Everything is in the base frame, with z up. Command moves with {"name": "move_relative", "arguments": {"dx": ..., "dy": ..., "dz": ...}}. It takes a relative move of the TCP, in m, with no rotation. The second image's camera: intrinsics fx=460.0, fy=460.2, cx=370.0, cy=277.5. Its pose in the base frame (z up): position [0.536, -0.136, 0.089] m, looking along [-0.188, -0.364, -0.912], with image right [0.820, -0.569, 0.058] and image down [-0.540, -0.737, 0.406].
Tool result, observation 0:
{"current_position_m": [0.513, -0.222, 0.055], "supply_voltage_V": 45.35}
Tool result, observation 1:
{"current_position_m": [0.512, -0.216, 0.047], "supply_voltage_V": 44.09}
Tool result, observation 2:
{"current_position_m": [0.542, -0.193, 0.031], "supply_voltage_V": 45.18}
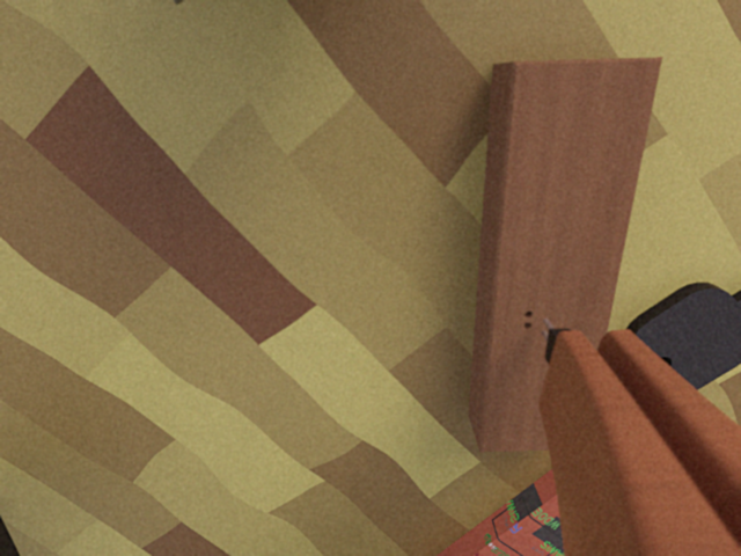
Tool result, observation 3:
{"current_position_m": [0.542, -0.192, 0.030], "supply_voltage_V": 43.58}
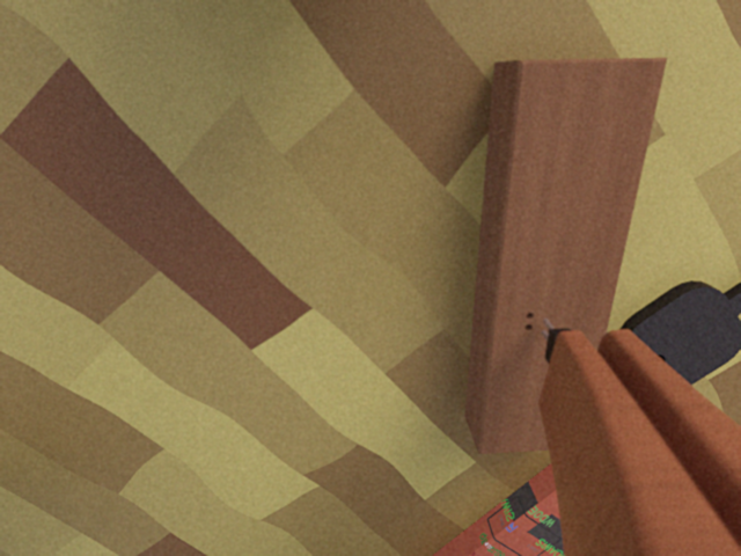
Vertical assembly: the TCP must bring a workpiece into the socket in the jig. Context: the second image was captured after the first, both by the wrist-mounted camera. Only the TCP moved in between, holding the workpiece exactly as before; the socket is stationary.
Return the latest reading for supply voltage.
43.58 V

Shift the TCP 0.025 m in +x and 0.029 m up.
{"name": "move_relative", "arguments": {"dx": 0.025, "dy": 0.000, "dz": 0.029}}

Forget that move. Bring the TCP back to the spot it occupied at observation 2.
{"name": "move_relative", "arguments": {"dx": 0.000, "dy": -0.001, "dz": 0.001}}
